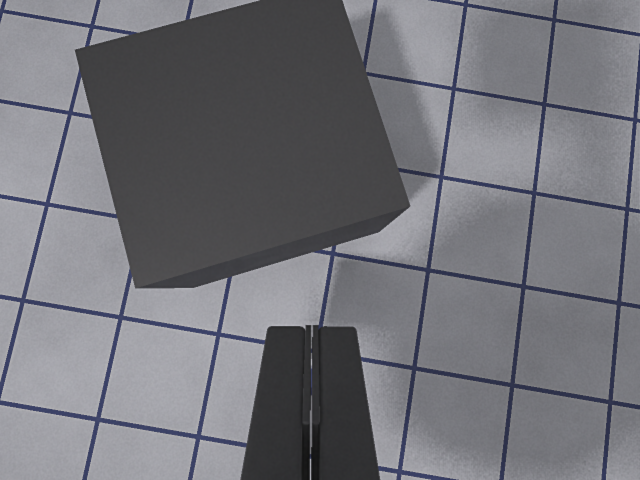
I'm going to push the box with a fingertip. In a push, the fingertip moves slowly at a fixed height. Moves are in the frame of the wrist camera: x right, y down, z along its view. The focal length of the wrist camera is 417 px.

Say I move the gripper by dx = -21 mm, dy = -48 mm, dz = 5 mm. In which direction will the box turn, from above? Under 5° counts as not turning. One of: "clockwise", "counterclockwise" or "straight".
clockwise
